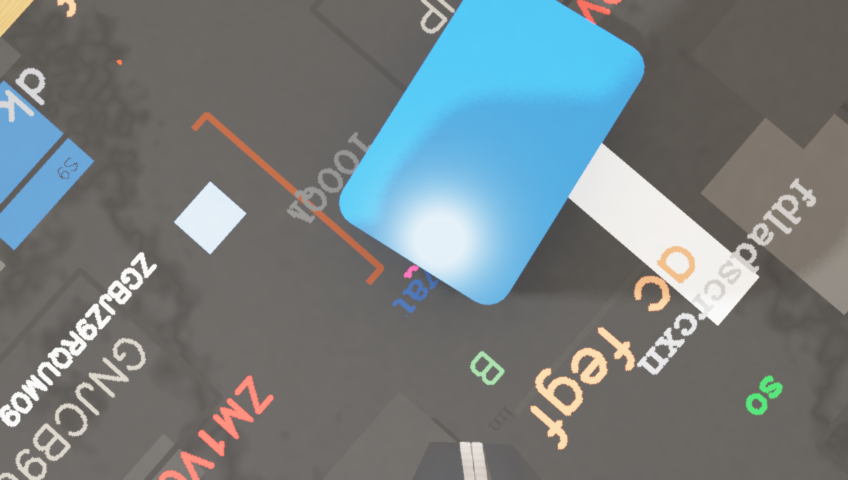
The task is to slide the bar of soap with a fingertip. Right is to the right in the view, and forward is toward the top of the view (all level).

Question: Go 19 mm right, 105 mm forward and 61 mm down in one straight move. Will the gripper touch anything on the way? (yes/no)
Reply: yes
